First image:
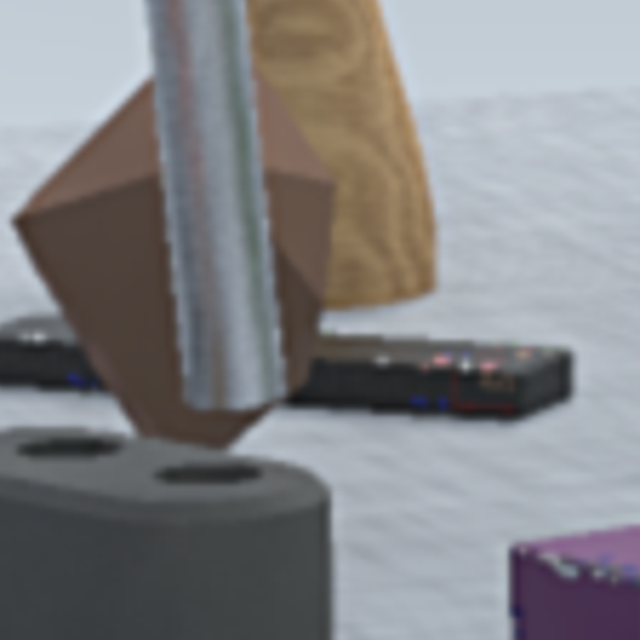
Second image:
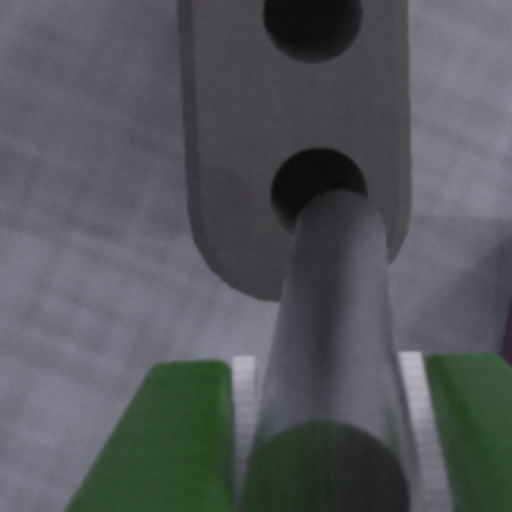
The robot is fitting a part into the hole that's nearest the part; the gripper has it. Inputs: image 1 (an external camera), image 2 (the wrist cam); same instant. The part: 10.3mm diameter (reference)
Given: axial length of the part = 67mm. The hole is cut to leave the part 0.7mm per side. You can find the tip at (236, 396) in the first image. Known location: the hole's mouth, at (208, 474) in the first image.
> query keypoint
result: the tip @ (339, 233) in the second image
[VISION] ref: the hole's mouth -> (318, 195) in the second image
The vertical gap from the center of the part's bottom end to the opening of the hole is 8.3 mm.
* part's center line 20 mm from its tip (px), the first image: (216, 208)
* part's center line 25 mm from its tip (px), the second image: (336, 297)
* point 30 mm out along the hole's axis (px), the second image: (342, 261)
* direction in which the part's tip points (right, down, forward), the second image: [0.10, -0.16, 0.98]
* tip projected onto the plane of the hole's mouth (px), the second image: (333, 216)
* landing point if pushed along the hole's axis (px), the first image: (237, 475)
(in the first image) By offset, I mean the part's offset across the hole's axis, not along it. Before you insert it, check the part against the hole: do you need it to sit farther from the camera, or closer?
Farther
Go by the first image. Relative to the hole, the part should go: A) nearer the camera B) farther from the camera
B
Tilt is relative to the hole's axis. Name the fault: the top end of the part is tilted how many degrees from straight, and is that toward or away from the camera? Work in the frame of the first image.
4 degrees toward the camera
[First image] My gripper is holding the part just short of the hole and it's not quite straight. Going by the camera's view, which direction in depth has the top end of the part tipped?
Toward the camera
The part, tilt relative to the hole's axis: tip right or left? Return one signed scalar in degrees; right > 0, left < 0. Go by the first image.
5
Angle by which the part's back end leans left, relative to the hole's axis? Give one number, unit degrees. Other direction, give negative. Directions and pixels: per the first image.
5
